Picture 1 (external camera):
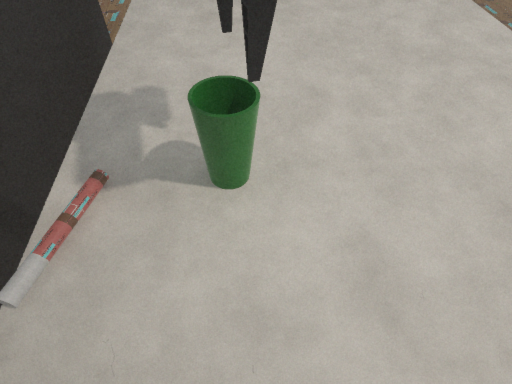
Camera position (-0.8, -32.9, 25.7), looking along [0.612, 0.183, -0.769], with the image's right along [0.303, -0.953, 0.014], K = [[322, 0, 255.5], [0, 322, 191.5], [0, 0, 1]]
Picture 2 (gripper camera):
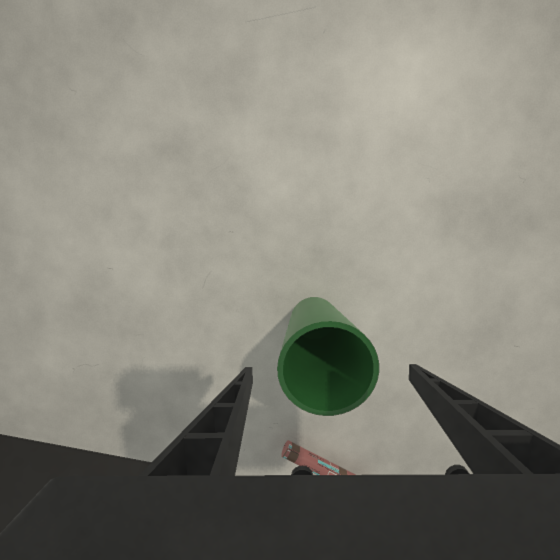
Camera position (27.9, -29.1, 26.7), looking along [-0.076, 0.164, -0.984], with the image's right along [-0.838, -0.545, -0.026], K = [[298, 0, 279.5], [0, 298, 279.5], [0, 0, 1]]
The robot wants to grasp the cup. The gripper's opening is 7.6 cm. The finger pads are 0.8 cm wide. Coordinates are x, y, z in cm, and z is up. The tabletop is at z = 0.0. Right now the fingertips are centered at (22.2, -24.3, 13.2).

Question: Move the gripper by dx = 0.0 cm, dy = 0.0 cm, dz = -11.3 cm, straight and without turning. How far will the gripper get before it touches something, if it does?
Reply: About 10.5 cm

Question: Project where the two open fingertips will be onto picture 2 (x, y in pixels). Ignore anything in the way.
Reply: (267, 310) and (356, 308)

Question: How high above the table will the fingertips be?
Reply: 1.9 cm

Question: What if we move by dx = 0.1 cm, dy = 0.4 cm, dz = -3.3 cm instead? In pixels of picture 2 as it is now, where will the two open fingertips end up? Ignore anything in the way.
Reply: (253, 352) and (380, 350)
